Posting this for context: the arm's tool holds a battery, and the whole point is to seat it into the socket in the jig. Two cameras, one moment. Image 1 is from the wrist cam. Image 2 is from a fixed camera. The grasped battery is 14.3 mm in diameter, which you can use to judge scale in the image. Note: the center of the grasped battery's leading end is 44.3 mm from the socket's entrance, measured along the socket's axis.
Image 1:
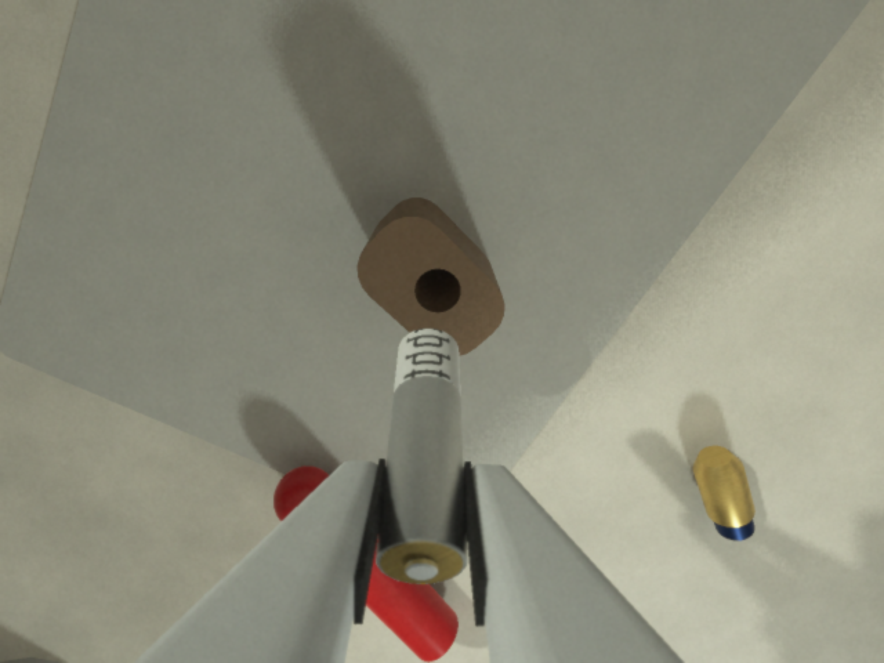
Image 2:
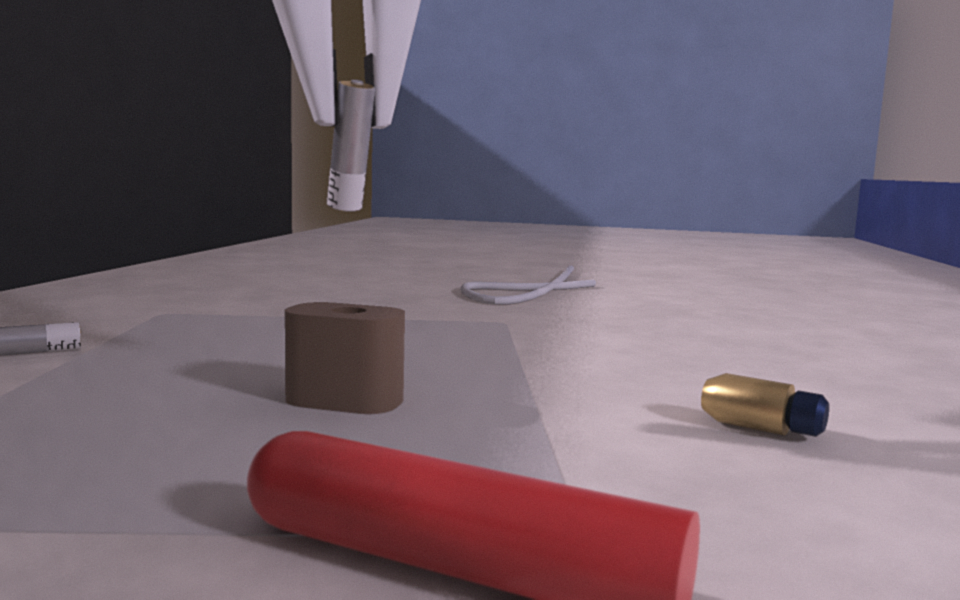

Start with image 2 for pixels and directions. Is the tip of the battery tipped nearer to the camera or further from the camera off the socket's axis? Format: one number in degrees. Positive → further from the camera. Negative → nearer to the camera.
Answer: 14
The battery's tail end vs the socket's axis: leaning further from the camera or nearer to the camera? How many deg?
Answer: 14 deg nearer
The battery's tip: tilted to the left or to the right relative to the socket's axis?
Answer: Left
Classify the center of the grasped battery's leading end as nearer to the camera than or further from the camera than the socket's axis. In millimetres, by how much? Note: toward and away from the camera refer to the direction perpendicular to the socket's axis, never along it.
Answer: 0.6 mm nearer
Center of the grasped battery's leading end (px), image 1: (428, 350)
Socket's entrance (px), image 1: (437, 291)
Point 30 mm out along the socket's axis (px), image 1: (437, 328)
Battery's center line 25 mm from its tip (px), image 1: (425, 435)
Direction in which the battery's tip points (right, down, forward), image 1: [-0.01, -0.60, 0.80]
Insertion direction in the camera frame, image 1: [-0.02, -0.37, 0.93]
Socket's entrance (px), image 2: (349, 310)
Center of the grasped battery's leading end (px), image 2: (344, 205)
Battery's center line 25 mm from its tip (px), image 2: (350, 147)
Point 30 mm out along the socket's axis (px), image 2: (349, 240)
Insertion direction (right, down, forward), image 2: [-0.03, 0.99, 0.17]
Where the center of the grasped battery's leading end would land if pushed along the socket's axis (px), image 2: (343, 310)
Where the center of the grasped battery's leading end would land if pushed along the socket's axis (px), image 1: (430, 290)
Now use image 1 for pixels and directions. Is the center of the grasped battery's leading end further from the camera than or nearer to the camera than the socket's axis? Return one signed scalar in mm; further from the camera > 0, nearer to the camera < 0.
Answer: -0.2
